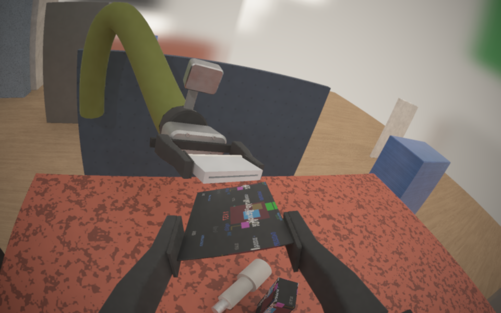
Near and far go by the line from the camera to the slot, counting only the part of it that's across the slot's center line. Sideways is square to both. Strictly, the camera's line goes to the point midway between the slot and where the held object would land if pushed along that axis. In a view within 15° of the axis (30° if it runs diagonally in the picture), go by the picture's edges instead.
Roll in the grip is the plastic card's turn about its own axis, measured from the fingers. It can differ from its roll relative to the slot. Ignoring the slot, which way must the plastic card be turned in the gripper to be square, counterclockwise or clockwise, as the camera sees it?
It must be turned clockwise in the gripper.
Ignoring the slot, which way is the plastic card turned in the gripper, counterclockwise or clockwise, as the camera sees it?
It's turned counterclockwise in the gripper.
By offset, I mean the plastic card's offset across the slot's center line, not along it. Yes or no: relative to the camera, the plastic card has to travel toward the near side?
No
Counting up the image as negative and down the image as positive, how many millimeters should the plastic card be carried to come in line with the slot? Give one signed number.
-9 mm
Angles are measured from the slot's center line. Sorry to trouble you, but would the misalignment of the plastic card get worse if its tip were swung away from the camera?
Yes
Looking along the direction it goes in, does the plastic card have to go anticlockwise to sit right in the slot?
No
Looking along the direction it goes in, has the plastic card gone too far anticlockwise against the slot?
Yes
